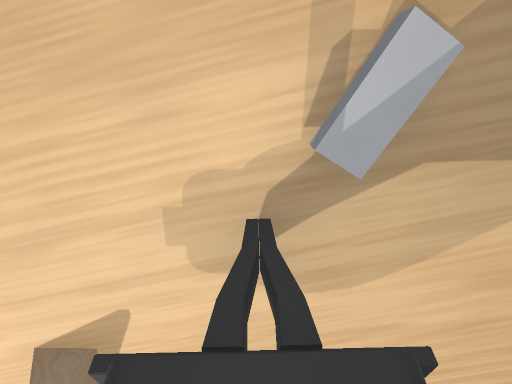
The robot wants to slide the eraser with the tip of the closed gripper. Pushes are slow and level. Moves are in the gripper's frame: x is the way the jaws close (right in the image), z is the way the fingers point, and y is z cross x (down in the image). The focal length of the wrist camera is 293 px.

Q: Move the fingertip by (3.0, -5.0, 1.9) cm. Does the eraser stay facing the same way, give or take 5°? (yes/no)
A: no
